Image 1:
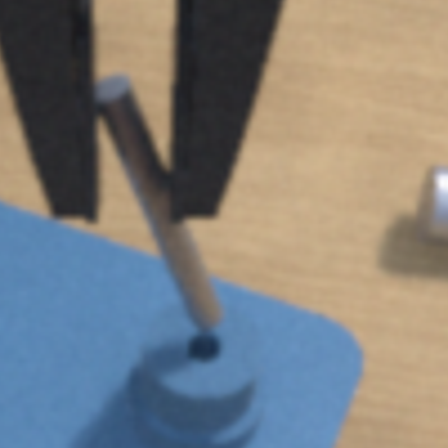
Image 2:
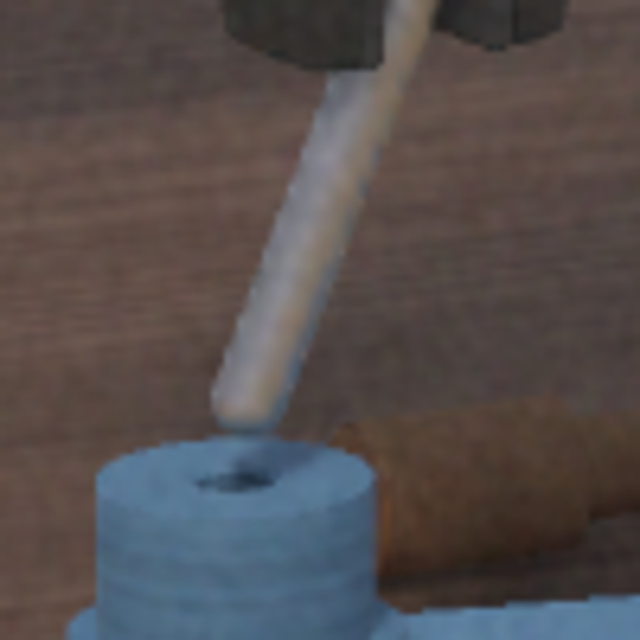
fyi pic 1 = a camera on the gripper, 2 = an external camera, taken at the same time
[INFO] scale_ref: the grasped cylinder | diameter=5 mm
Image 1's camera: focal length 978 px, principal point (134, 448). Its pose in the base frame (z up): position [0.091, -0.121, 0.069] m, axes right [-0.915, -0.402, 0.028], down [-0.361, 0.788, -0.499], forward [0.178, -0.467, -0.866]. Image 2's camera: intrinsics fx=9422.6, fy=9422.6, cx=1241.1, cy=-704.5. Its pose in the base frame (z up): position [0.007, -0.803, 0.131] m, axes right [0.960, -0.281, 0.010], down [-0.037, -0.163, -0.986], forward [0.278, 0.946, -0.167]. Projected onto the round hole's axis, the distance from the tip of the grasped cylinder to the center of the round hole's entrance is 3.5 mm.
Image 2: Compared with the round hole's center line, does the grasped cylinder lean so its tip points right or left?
left

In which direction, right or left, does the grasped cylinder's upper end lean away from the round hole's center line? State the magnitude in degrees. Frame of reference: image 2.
right, 21 deg

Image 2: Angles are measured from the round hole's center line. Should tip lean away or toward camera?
away

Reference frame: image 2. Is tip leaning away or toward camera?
toward

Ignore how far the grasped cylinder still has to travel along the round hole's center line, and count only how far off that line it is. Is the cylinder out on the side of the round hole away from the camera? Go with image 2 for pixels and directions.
No

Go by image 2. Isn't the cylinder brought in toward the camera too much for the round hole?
Yes

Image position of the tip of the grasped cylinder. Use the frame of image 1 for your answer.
(210, 324)

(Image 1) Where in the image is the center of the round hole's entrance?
(203, 346)

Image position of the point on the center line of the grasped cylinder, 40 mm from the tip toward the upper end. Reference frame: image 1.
(116, 102)

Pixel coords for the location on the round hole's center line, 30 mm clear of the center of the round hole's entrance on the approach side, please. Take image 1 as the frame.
(224, 204)

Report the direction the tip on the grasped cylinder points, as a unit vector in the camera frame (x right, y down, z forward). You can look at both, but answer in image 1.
[0.33, 0.56, 0.76]

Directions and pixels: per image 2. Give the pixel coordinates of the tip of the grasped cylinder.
(236, 435)

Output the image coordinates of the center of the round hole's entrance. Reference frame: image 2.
(234, 478)

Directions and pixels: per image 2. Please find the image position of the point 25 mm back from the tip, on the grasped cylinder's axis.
(369, 80)

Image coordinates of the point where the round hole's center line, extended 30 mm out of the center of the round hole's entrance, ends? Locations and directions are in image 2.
(231, 37)

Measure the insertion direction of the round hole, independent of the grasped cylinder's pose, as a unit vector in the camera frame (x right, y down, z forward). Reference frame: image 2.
[-0.01, 0.99, 0.17]

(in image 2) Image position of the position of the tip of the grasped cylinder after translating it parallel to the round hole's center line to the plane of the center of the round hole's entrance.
(236, 485)

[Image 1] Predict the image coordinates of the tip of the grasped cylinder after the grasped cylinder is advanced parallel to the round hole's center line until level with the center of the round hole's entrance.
(208, 338)

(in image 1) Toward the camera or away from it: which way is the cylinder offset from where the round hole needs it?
Away

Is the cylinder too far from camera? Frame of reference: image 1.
Yes
